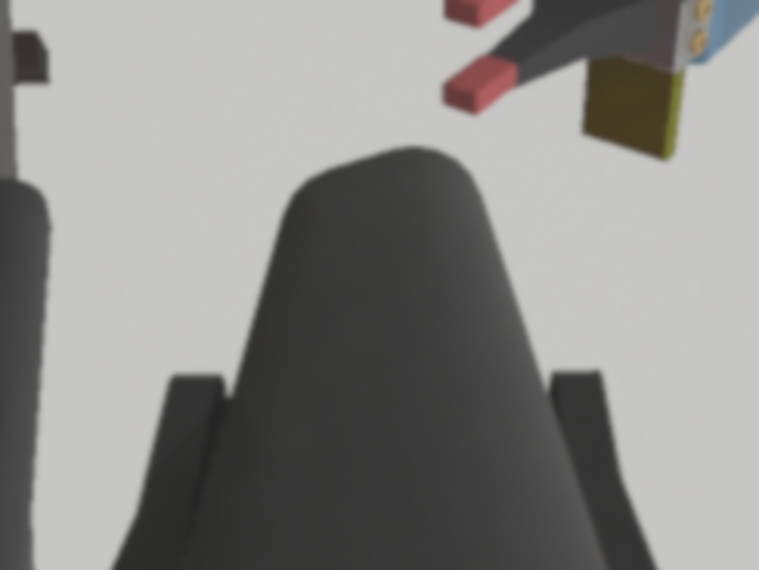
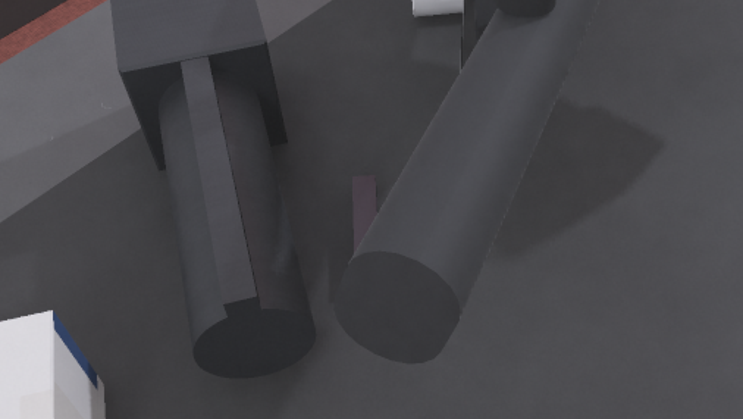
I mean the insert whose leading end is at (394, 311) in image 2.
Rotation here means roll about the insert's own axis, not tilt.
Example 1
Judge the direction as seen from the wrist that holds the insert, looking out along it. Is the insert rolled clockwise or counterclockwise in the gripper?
Counterclockwise
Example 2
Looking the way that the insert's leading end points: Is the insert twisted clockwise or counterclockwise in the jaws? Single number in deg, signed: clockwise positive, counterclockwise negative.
-16.6
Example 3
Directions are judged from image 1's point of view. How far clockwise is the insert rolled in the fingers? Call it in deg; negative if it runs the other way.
-16.6
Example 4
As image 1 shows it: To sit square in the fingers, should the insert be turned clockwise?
Yes
